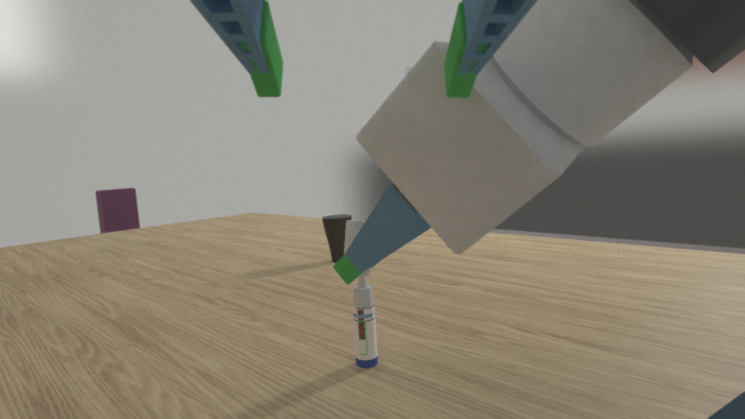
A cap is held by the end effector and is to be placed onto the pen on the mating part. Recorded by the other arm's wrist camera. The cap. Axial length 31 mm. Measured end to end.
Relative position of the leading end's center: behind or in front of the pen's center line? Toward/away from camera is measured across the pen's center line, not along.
in front
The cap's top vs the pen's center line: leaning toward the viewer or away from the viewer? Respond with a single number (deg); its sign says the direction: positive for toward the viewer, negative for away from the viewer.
-7
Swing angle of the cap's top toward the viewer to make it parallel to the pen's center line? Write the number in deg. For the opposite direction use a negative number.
7
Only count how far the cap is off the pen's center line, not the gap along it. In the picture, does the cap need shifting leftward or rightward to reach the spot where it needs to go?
It needs shifting rightward.
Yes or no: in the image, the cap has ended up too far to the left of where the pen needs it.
Yes
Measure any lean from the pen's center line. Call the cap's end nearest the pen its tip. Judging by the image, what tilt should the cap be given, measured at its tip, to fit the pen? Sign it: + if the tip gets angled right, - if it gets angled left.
7°
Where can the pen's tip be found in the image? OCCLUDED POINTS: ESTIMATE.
(361, 274)
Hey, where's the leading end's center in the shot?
(356, 274)
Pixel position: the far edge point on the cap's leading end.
(356, 272)
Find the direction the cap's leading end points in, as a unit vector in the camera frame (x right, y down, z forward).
[-0.07, 1.00, -0.02]
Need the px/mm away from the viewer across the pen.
0.4
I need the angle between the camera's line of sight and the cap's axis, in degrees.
83°
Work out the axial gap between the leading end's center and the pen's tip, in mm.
4.7 mm
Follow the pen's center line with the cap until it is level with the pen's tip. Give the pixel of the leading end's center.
(357, 282)
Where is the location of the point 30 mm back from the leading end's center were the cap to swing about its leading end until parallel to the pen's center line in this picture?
(353, 224)
